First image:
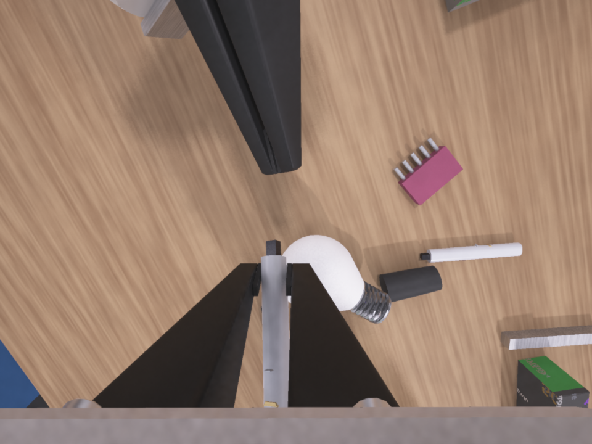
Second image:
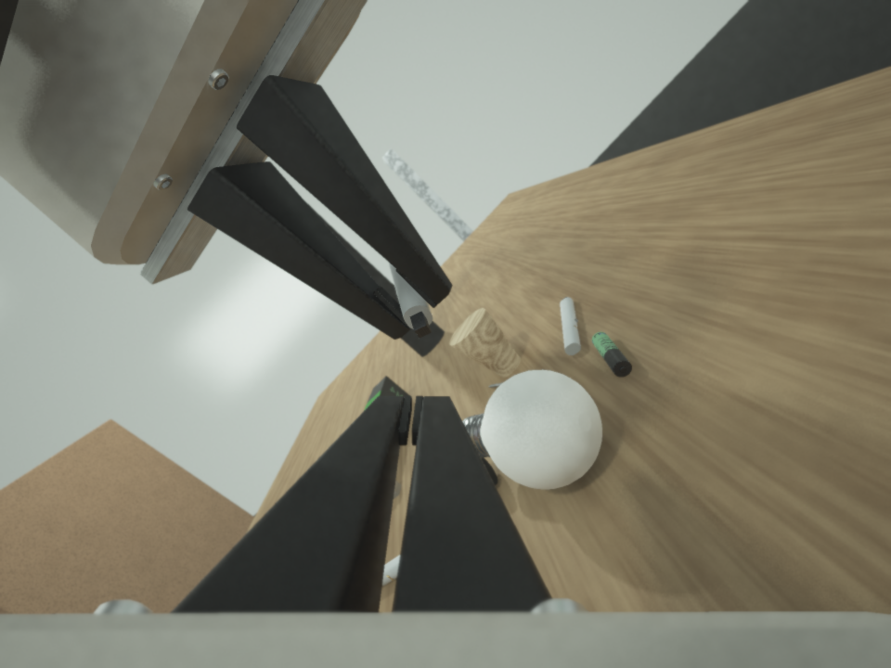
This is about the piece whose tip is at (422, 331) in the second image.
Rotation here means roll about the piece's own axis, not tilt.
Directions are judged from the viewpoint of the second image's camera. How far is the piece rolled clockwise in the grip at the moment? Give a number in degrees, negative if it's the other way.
25
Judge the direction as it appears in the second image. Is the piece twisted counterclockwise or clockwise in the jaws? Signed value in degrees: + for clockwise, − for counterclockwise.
25
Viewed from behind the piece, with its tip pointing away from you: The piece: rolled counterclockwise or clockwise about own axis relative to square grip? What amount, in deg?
25° counterclockwise
